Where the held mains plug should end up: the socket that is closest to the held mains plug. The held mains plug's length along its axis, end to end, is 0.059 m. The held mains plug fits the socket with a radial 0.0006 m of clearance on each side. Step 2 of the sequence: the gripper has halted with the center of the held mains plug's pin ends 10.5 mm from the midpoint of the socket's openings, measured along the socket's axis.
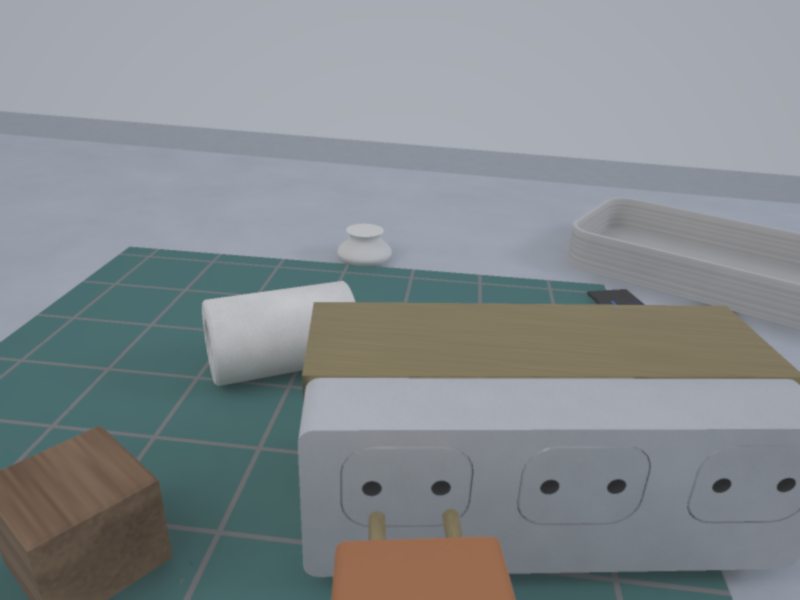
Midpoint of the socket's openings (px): (406, 488)
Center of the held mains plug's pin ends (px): (413, 515)
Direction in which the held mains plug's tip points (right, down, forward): [-0.04, -0.34, 0.94]
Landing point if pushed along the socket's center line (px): (411, 486)

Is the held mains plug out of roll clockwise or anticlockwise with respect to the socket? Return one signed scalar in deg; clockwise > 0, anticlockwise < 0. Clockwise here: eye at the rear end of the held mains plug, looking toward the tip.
-2

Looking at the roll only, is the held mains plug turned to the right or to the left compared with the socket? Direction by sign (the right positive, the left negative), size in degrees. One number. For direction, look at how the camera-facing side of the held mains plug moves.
-2

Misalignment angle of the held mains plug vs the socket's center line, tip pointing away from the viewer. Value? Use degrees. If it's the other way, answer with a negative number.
7

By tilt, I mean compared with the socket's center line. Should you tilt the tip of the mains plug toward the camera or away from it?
toward

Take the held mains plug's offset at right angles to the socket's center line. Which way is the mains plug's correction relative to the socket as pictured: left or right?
Left
